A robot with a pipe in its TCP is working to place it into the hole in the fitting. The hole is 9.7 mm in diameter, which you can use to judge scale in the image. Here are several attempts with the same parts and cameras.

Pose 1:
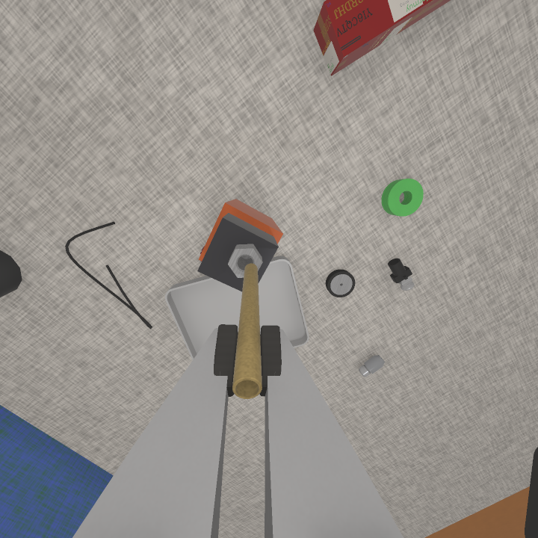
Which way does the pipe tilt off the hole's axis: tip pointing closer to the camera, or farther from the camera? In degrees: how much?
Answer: closer, 4 degrees
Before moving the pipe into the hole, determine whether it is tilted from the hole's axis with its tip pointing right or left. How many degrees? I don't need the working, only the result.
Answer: 0 degrees
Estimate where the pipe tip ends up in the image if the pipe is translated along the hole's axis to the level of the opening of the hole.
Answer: (251, 268)

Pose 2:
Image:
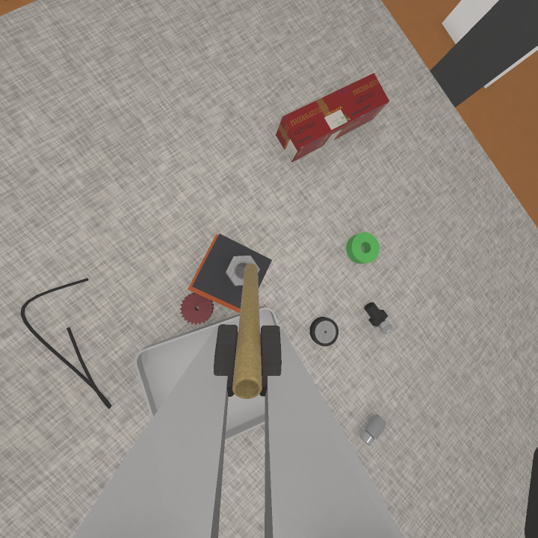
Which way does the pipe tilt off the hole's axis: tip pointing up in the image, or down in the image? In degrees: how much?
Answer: up, 26 degrees
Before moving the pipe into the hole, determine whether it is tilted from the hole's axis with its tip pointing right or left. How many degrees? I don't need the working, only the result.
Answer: right, 7 degrees
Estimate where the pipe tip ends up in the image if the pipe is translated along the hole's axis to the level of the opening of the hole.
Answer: (249, 270)

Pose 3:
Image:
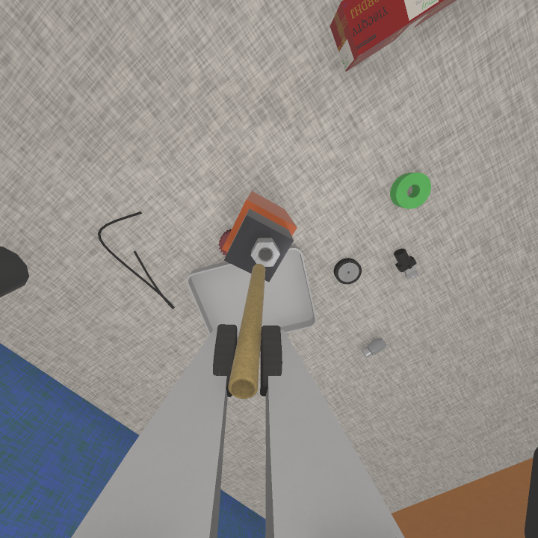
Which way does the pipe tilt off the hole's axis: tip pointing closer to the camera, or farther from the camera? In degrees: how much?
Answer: 0 degrees
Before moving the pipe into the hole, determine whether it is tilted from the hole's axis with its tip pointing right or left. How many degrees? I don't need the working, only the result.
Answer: right, 2 degrees
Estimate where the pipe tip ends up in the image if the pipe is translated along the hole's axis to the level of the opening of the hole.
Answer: (259, 254)

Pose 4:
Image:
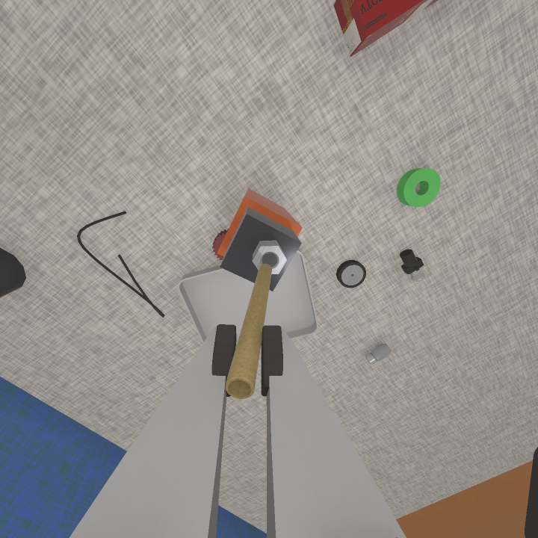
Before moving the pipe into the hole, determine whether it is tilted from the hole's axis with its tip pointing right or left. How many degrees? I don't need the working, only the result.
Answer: right, 7 degrees
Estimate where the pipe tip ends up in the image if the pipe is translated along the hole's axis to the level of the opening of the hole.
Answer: (265, 267)

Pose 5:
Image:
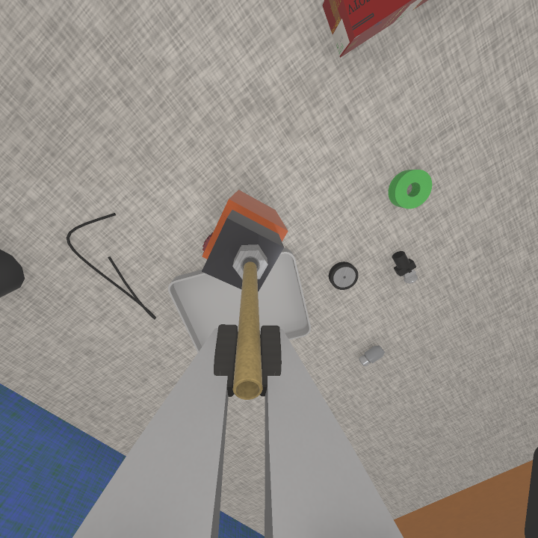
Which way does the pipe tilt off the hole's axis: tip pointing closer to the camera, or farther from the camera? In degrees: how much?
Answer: closer, 1 degree
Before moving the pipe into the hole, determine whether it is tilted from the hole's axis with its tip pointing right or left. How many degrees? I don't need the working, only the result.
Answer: left, 1 degree
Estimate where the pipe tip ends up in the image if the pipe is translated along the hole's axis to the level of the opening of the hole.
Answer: (250, 267)
